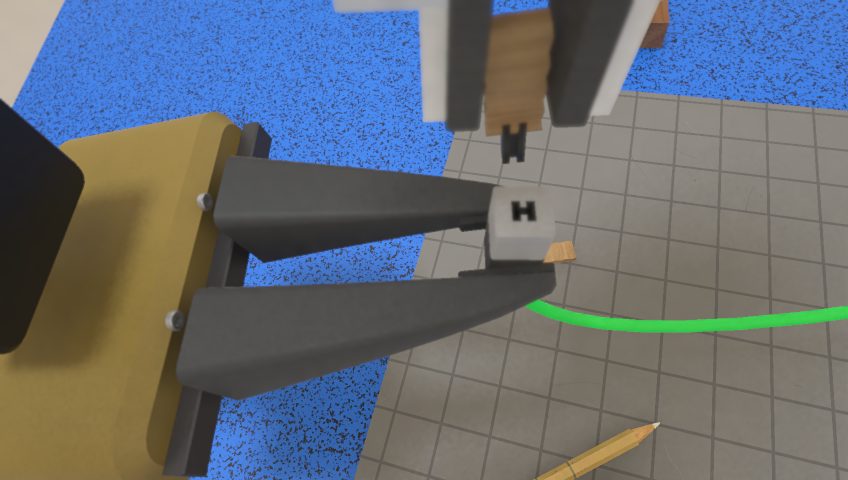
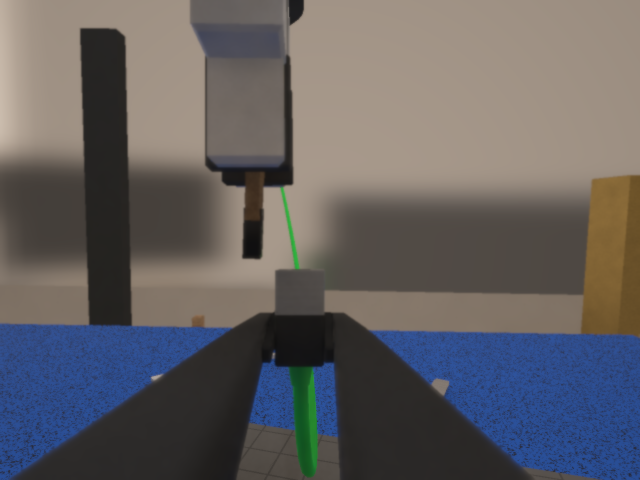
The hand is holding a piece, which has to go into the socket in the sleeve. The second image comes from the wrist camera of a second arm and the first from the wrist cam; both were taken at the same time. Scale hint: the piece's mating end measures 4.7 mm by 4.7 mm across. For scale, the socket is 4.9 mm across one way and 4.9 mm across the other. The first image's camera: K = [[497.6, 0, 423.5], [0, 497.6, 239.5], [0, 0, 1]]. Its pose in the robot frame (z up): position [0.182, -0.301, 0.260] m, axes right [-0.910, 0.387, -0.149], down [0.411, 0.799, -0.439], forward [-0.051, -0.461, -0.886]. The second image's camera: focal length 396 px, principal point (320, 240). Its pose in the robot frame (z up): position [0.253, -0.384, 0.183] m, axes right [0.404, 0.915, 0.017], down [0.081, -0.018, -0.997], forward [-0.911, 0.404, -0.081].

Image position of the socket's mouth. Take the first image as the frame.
(523, 211)
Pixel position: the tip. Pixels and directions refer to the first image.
(512, 154)
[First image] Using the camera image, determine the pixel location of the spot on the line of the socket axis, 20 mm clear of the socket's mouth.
(541, 153)
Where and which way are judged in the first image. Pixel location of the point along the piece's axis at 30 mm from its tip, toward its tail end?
(515, 50)
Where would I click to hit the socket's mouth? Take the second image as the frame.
(300, 269)
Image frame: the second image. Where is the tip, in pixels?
(252, 258)
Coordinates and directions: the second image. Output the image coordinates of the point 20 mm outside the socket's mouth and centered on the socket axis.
(300, 195)
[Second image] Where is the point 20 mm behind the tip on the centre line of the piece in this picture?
(255, 180)
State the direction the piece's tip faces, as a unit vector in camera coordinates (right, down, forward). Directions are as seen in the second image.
[-0.05, 1.00, 0.07]
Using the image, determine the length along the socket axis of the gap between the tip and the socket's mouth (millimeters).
3.1 mm
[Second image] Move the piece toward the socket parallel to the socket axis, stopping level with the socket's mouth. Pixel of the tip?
(252, 270)
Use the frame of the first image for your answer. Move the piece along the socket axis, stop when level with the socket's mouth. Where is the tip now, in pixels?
(510, 163)
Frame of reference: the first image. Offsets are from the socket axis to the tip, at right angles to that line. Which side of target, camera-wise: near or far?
Far.
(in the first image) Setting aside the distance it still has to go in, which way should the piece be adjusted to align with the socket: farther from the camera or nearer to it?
Nearer
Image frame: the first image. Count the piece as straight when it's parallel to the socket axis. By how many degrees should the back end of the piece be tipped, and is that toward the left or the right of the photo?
5.8°, toward the right.
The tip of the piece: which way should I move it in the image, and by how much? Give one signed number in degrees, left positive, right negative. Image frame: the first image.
5.8°
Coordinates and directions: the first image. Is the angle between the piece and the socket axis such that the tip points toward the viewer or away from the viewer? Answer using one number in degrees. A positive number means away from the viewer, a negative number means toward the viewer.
4.4
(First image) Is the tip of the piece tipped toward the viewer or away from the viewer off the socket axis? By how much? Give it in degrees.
away, 4.4 degrees
